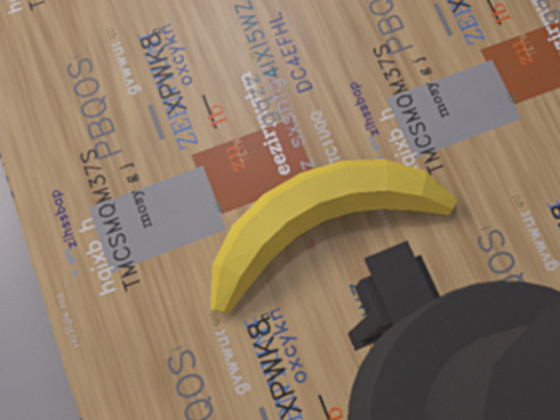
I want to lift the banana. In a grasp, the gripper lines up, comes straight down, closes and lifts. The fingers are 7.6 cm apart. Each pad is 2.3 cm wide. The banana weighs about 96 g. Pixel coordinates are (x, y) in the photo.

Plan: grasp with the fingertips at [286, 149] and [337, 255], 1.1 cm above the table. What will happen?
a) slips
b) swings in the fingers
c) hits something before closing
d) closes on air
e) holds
e
